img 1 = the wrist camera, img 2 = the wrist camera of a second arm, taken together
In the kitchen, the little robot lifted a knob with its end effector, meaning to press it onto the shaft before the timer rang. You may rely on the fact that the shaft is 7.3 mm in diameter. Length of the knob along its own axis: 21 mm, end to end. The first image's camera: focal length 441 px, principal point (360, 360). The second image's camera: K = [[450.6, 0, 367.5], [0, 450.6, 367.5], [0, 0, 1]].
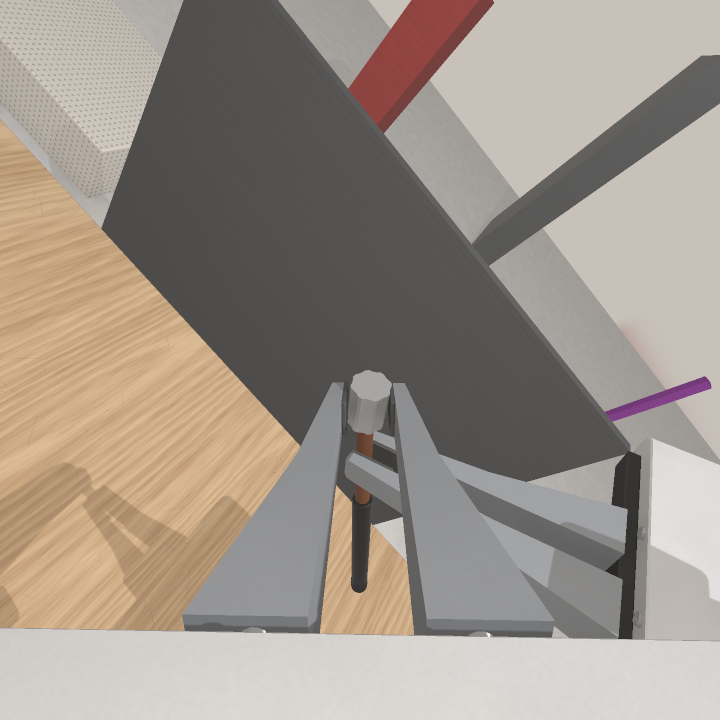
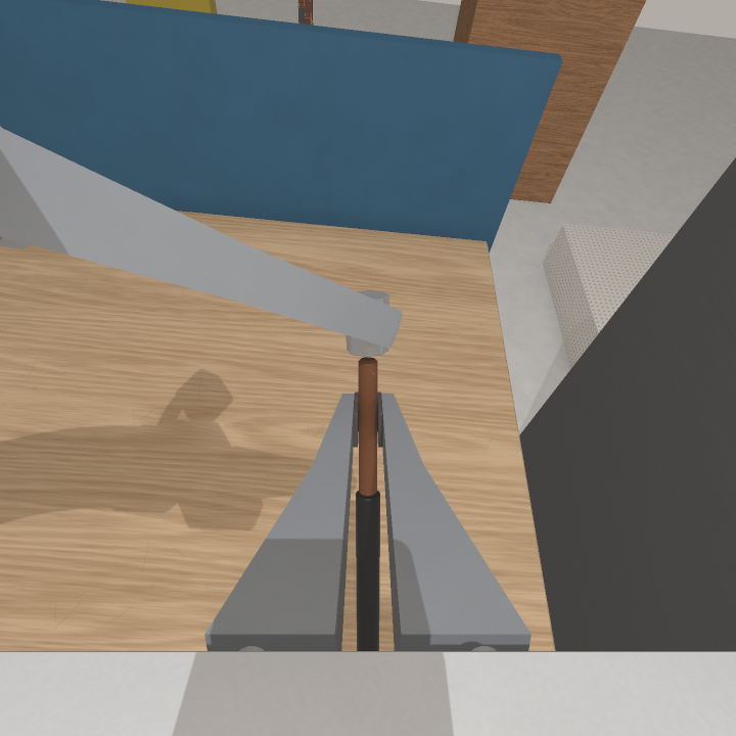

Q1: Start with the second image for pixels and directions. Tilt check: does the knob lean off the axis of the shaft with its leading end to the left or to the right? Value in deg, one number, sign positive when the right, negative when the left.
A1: +1
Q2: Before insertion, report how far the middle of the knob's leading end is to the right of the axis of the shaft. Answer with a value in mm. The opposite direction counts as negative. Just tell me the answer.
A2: -0.1
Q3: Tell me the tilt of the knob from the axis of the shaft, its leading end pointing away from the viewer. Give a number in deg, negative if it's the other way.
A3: +6
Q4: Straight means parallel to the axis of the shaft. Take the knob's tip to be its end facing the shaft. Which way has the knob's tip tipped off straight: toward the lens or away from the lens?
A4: Away from the lens, by 6°.
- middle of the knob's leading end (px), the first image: (365, 419)
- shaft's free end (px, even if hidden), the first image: (365, 424)
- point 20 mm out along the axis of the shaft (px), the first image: (366, 390)
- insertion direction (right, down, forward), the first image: [-0.02, 0.76, 0.65]
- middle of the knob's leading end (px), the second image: (367, 350)
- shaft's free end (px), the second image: (368, 358)
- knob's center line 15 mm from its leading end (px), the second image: (367, 310)
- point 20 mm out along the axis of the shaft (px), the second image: (368, 305)
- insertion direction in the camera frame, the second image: [0.00, 0.97, 0.26]
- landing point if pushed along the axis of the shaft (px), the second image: (367, 358)
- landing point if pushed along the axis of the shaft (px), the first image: (364, 424)
